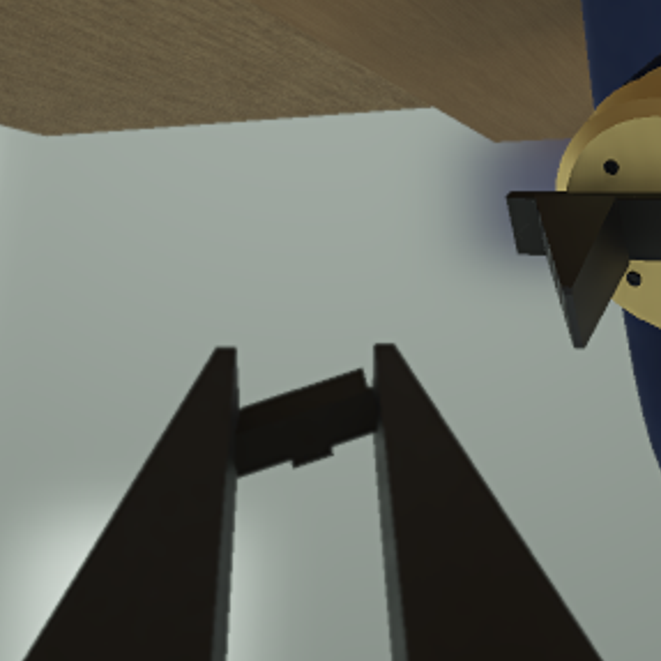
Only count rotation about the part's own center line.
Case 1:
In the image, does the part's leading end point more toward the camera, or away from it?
Away

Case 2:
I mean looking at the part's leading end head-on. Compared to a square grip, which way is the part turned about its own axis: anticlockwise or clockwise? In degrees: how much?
15.5 deg clockwise

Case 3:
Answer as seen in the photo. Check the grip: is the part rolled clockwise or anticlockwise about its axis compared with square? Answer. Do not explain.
Anticlockwise

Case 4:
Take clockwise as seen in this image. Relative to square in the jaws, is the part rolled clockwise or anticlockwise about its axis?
Anticlockwise

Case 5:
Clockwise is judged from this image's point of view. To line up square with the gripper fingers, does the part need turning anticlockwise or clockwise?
Clockwise
